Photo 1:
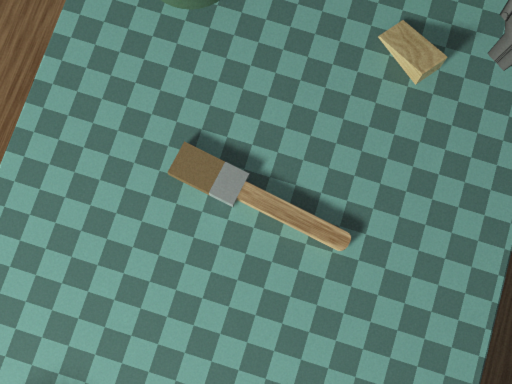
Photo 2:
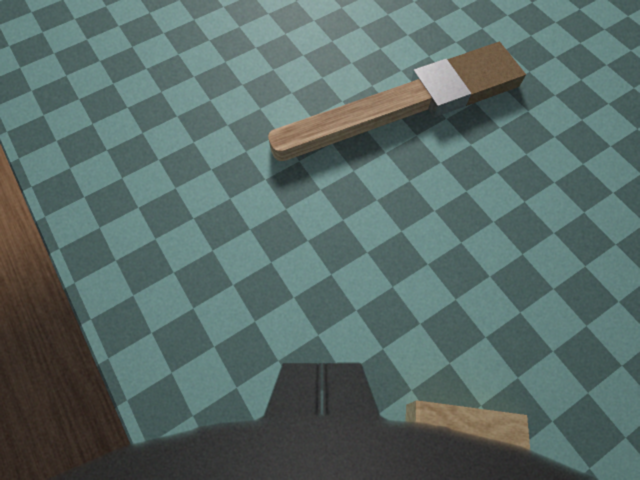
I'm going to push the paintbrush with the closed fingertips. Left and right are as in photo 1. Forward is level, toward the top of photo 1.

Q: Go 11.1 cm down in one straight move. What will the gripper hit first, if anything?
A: Nothing
